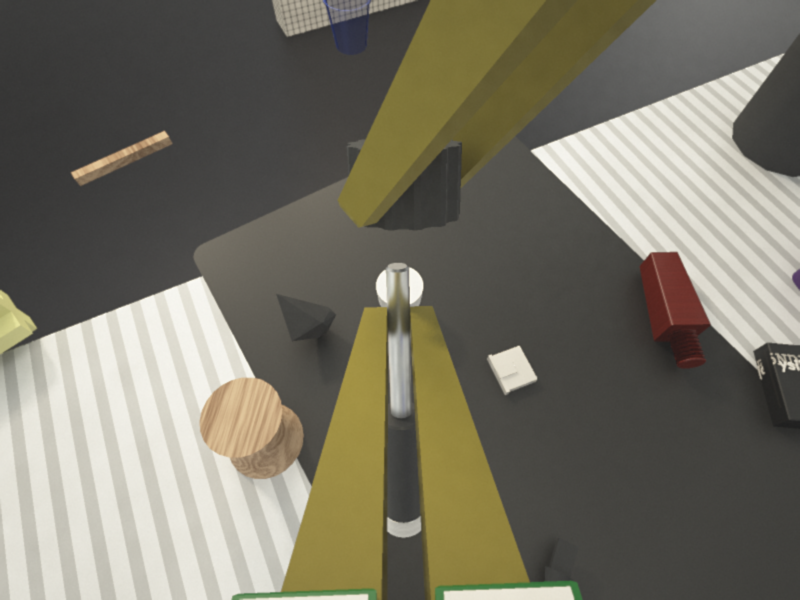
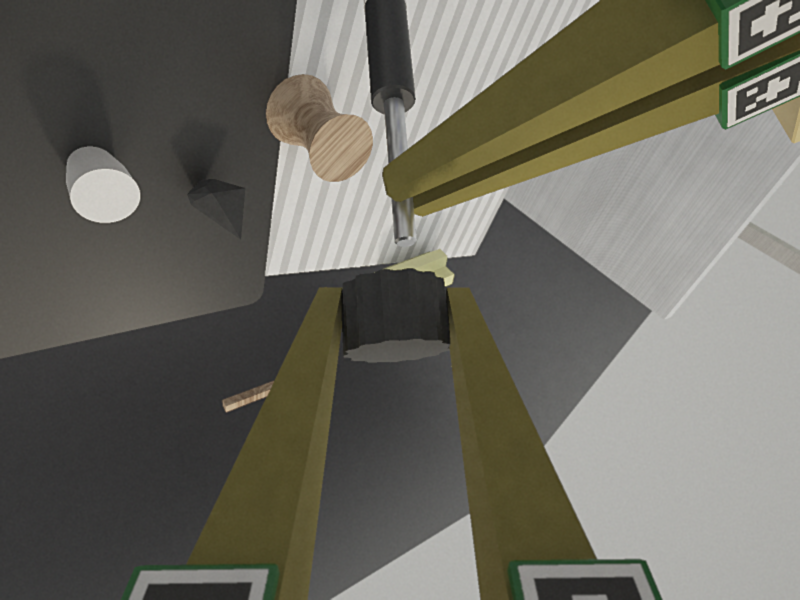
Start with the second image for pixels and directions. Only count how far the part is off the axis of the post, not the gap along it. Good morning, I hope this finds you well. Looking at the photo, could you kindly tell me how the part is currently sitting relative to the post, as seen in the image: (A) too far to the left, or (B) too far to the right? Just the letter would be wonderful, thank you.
A
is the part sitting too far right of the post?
no
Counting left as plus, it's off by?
4 mm
